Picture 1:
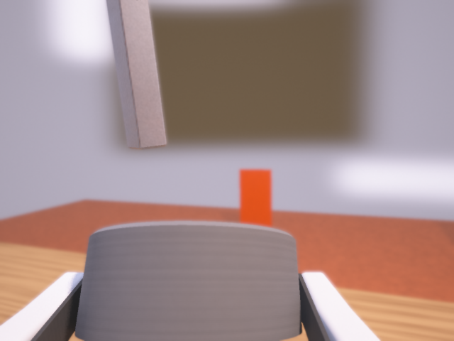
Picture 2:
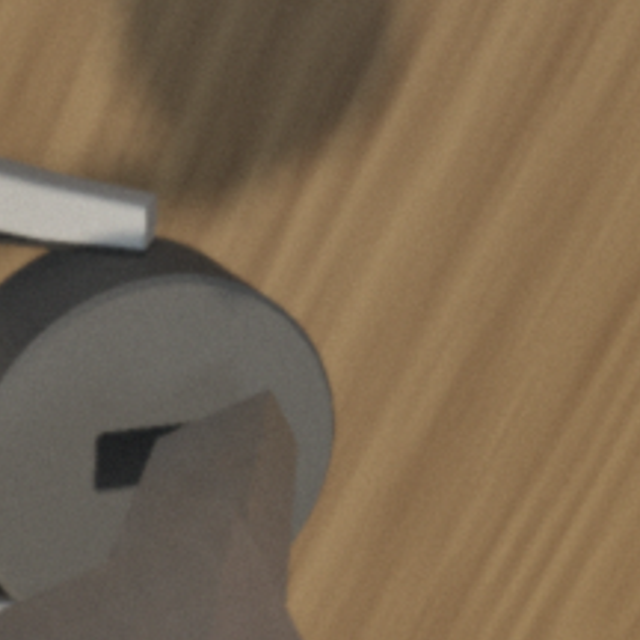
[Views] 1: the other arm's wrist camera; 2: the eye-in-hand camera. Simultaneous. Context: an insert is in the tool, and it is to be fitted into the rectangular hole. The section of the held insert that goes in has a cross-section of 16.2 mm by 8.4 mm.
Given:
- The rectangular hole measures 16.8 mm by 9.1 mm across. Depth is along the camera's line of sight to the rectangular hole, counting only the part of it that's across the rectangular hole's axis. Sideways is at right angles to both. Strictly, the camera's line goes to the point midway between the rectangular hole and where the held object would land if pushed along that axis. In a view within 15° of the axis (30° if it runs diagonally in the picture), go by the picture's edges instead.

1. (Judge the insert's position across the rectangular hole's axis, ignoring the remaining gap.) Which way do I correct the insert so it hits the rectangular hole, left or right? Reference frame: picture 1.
right
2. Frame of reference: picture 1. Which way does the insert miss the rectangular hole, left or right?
left
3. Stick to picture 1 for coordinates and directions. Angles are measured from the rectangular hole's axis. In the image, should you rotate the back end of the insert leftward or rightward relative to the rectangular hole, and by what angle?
Rightward, 11°
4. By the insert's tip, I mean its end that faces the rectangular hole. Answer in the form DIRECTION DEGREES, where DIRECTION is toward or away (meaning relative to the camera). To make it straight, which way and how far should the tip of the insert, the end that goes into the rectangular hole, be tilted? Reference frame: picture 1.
toward 27
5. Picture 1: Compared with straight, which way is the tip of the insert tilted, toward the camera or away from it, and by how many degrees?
Away from the camera, 27°
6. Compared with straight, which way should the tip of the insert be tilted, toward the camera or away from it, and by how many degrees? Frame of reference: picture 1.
Toward the camera, 27°
